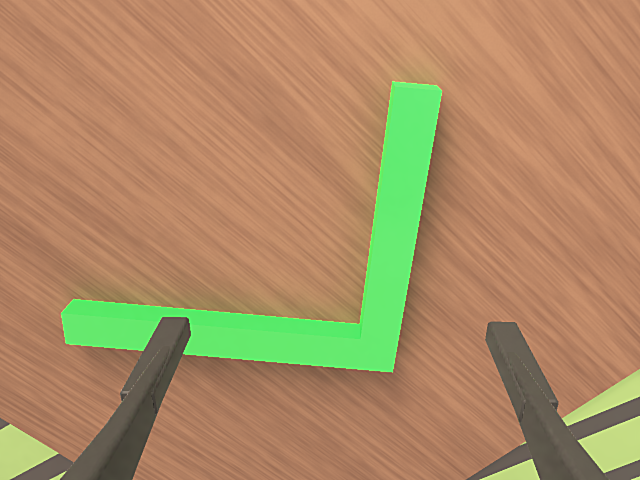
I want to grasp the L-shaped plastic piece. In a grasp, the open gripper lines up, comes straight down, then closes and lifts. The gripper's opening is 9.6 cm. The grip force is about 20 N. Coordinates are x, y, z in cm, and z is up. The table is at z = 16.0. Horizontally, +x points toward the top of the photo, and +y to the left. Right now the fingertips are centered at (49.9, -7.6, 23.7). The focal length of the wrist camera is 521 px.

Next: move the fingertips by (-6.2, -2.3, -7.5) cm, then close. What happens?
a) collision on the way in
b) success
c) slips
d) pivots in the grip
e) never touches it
a

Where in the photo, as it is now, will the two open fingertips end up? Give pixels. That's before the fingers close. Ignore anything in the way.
(285, 343) and (476, 346)

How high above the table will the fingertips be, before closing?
0.2 cm

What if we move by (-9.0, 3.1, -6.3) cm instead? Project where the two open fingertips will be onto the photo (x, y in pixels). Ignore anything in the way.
(181, 400) and (368, 404)

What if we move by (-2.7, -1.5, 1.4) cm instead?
(234, 422) and (533, 429)

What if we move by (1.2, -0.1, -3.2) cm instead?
(212, 251) and (470, 253)

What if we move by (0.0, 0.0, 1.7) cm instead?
(176, 358) and (500, 364)

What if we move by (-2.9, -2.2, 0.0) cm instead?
(261, 396) and (538, 402)
